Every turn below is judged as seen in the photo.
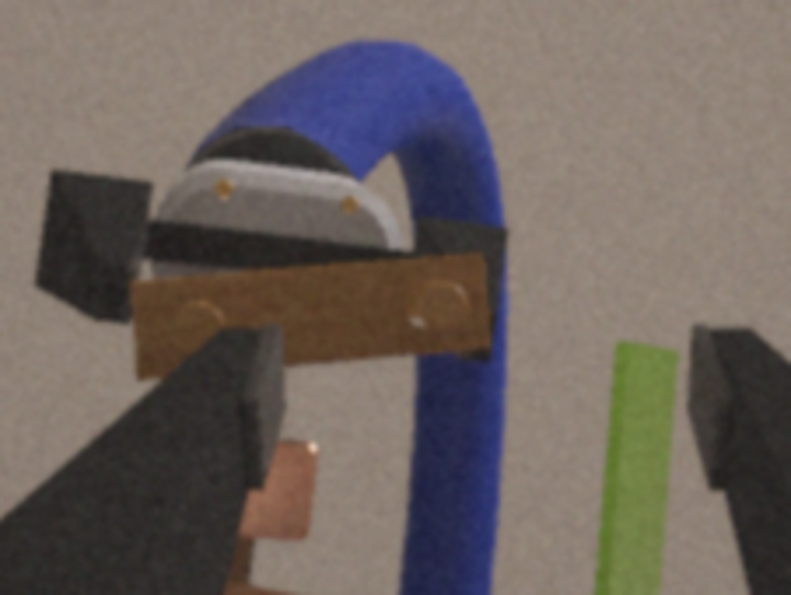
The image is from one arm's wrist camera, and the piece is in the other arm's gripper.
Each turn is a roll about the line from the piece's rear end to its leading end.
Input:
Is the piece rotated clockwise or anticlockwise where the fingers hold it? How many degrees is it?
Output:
11 degrees anticlockwise
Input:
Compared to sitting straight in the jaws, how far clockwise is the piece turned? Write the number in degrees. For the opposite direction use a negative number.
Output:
-11
